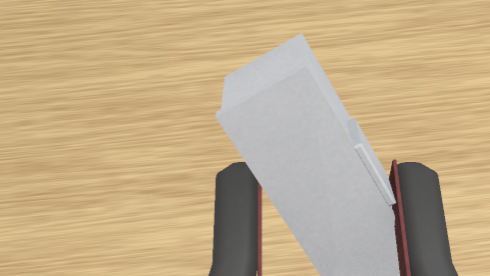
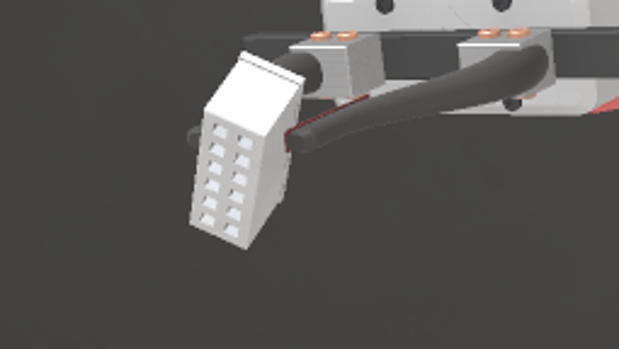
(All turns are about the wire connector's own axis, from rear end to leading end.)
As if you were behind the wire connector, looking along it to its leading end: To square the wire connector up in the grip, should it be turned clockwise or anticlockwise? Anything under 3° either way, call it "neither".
clockwise
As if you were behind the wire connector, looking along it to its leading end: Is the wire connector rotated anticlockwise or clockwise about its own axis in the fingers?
anticlockwise
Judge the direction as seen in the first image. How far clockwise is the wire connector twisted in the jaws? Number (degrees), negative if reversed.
-31
